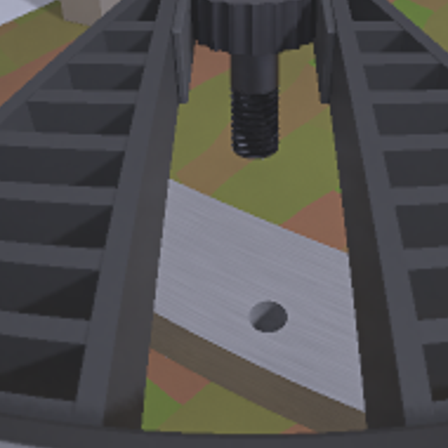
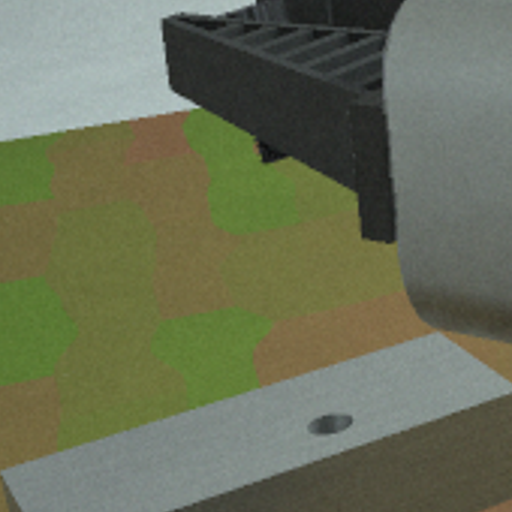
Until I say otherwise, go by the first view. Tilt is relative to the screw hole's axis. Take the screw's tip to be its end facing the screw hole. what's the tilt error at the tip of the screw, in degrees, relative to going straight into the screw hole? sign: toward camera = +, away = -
+14°

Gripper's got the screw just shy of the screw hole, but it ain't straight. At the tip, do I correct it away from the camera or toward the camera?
Away

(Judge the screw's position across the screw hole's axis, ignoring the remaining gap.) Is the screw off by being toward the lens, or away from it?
Toward the lens, 1.8 mm.

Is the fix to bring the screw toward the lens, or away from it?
Away from the lens, 1.8 mm.

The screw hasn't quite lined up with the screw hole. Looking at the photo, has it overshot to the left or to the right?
It has overshot to the left.

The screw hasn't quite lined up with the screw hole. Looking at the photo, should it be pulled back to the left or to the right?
It should be pulled back to the right.
